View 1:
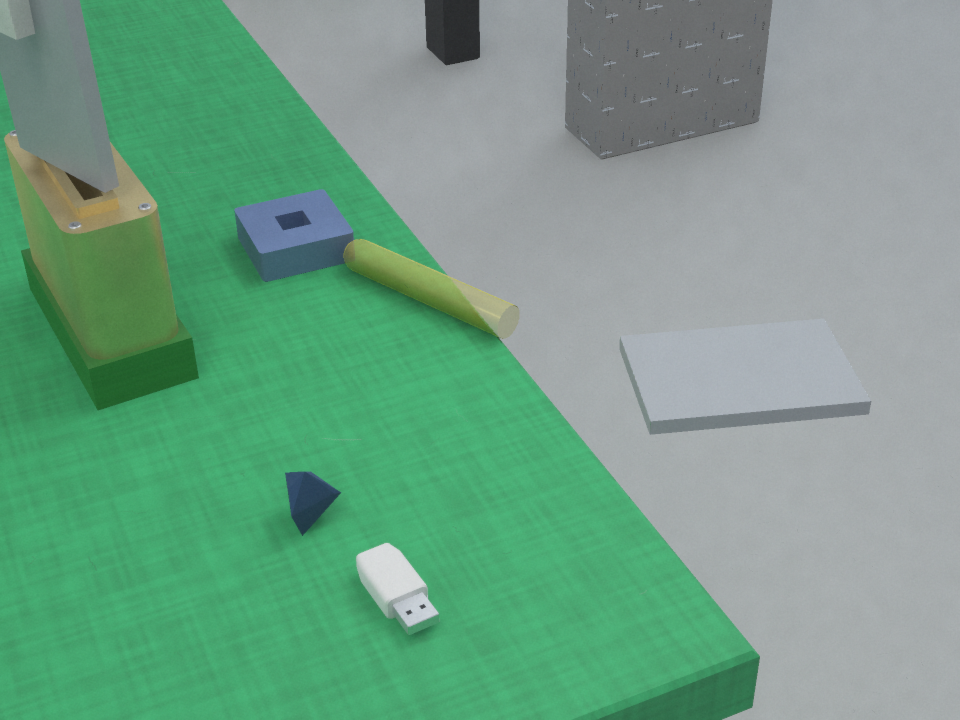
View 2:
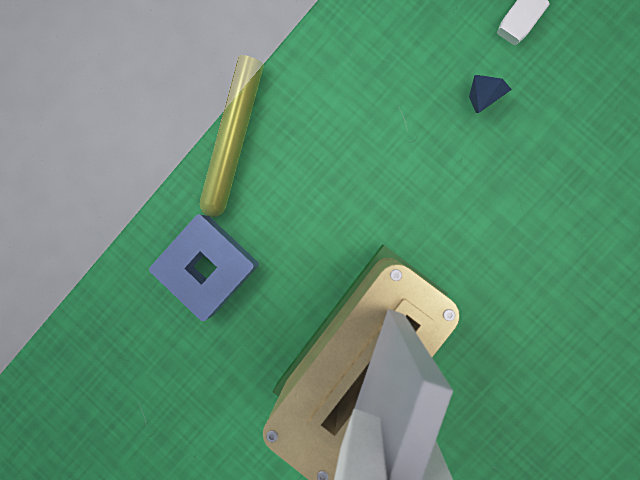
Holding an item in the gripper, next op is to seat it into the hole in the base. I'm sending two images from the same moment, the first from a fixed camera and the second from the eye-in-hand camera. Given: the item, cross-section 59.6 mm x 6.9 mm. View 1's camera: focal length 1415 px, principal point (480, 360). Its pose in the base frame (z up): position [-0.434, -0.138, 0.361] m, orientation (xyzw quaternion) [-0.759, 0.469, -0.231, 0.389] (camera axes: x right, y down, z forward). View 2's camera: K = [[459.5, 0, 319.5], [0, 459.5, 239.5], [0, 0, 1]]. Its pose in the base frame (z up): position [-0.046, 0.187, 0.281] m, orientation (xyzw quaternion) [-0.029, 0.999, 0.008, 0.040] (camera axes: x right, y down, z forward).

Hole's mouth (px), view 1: (71, 166)
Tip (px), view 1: (68, 166)
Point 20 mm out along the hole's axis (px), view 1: (62, 121)
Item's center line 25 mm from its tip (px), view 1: (55, 111)
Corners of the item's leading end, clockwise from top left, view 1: (20, 147), (34, 141), (119, 186), (105, 193)
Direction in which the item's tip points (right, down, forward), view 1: [0.03, 0.80, 0.60]
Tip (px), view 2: (373, 377)
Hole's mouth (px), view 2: (370, 375)
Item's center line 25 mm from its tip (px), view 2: (377, 399)
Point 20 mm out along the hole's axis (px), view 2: (371, 392)
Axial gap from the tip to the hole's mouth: 0.4 mm
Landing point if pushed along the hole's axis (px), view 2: (373, 377)
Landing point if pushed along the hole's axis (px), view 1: (68, 167)
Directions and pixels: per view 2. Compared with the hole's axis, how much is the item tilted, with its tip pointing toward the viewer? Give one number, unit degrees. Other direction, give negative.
1
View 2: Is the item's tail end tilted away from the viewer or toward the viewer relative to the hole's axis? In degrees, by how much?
1° away
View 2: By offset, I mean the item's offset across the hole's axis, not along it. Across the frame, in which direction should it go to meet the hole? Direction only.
left
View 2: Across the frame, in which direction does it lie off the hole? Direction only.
right
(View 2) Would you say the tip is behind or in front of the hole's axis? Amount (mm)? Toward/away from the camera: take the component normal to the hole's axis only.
0.7 mm behind
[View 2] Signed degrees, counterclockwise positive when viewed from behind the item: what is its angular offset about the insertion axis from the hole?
+19
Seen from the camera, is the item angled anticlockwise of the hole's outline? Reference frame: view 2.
Yes
